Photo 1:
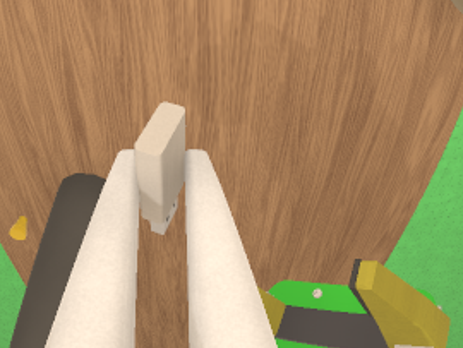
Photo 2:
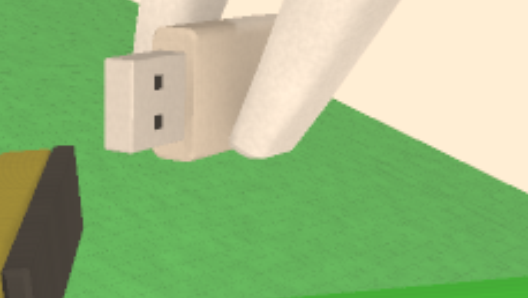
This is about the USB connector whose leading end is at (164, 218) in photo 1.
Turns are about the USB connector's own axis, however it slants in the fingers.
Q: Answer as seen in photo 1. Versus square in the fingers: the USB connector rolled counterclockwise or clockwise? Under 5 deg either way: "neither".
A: clockwise
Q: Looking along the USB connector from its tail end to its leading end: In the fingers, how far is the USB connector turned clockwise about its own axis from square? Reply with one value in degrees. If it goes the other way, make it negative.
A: 22.8
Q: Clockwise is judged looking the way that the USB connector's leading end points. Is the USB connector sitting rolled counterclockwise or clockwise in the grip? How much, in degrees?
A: 22.8 deg clockwise
